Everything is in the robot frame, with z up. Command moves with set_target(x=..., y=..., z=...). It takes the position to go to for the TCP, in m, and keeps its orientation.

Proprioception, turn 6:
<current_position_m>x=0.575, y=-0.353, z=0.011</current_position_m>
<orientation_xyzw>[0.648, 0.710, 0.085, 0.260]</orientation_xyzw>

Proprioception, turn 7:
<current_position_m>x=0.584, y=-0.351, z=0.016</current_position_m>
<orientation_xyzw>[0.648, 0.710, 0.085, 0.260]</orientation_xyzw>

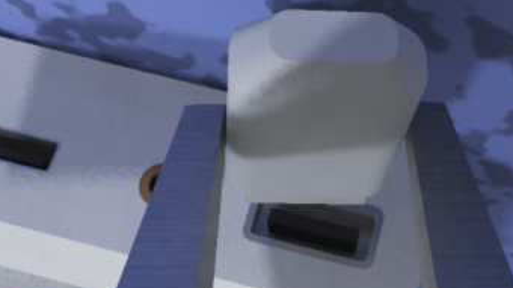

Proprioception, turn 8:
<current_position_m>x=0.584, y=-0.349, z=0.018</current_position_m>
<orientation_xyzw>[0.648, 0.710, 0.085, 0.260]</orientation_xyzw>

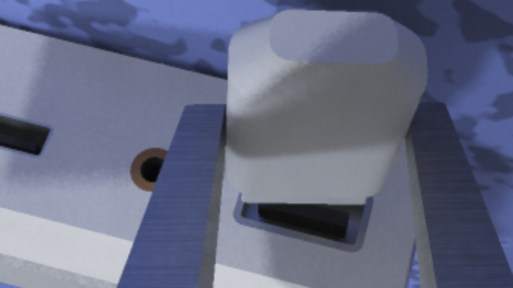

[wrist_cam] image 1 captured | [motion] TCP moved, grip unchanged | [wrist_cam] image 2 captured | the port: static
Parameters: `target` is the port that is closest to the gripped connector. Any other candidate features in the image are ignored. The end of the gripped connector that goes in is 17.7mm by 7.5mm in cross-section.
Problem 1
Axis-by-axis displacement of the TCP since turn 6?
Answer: x=0.009, y=0.004, z=0.007
